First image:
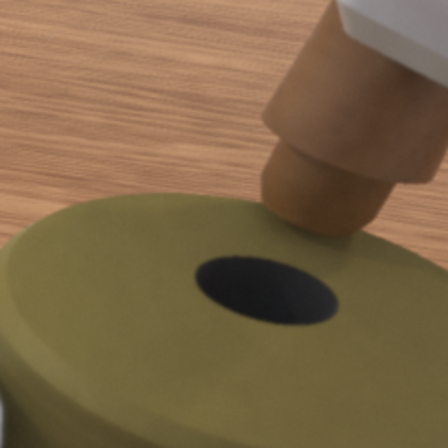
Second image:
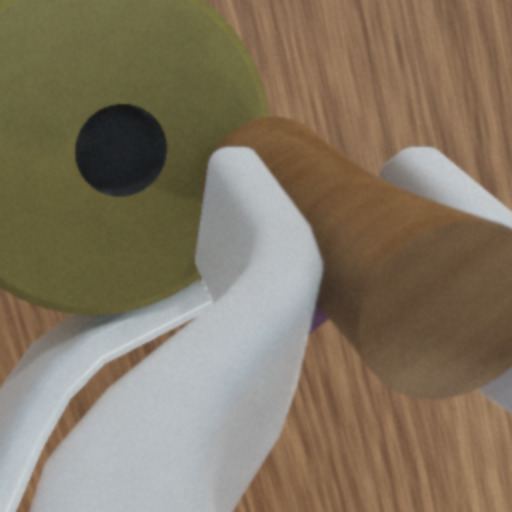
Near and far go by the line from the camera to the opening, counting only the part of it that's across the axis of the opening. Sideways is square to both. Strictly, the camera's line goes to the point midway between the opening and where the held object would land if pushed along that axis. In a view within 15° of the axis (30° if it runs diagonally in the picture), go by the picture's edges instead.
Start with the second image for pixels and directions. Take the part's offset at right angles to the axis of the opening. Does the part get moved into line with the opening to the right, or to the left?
left
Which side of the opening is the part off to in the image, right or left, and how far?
Right, 15.1 mm
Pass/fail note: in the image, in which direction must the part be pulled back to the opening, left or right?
Left
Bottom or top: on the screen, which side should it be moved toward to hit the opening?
top
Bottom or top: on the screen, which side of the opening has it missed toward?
bottom
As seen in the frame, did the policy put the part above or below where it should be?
Below
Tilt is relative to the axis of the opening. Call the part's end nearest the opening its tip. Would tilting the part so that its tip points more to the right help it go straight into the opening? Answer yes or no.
yes
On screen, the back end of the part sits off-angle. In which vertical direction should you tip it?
Up
